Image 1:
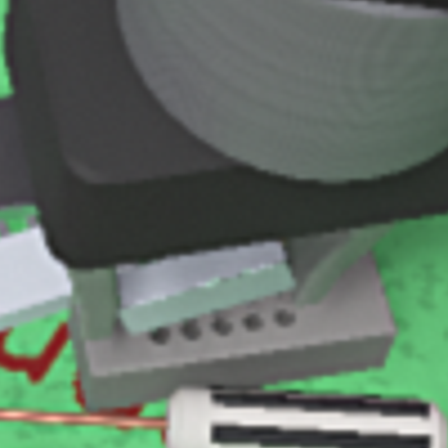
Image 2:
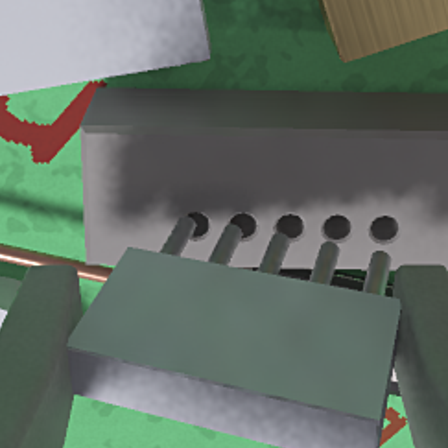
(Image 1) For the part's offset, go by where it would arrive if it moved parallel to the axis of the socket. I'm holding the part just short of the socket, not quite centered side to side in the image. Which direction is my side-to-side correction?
Rightward.

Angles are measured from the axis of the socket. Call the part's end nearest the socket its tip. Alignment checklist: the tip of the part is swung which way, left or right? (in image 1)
right

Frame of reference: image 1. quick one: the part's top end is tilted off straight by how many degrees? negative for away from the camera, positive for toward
+17°

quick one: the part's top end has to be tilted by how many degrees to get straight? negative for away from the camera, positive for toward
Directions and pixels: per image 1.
-17°

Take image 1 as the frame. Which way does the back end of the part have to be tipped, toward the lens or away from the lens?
Away from the lens
